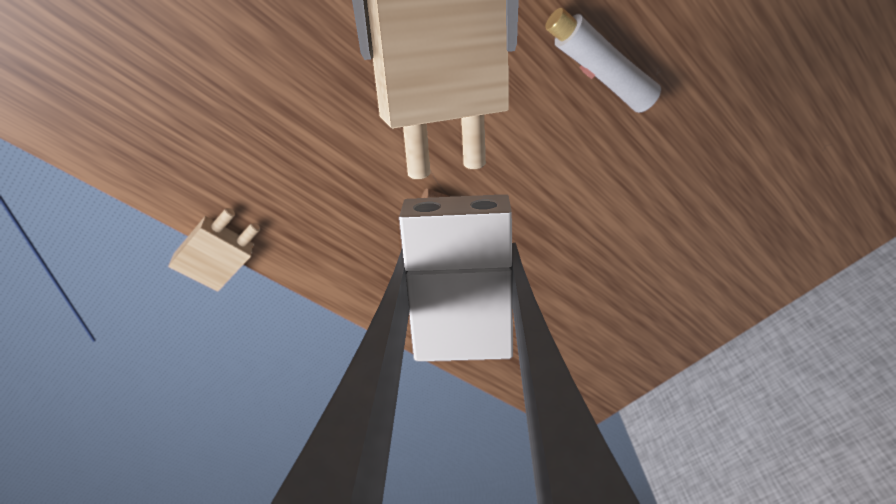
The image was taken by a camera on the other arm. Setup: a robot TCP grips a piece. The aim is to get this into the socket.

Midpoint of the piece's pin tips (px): (447, 170)
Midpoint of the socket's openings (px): (455, 205)
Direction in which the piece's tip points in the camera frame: [0.06, 0.88, 0.47]
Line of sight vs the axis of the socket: 69°
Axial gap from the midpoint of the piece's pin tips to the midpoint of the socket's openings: 10.3 mm
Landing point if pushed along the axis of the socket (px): (449, 205)
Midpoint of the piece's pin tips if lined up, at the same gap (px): (453, 171)
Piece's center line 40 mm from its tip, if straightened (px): (438, 17)

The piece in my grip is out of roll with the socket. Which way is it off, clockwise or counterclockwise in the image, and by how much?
Counterclockwise, by 21°.

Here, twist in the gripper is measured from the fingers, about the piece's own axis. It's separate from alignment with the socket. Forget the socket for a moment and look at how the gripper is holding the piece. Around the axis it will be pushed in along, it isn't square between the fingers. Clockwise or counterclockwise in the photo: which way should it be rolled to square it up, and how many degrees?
clockwise, 21 degrees

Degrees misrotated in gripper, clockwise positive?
-21°

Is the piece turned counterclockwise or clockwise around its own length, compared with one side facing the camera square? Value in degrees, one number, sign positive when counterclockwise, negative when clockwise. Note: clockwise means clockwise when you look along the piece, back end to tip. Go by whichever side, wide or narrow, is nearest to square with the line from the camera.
18

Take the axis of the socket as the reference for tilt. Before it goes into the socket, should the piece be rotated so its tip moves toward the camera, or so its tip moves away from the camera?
It should be rotated so its tip moves toward the camera.

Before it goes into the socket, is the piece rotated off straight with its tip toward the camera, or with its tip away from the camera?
It's rotated with its tip away from the camera.

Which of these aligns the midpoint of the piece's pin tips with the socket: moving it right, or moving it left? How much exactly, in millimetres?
Right, 1.7 mm

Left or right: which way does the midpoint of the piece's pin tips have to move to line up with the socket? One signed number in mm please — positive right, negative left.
1.7
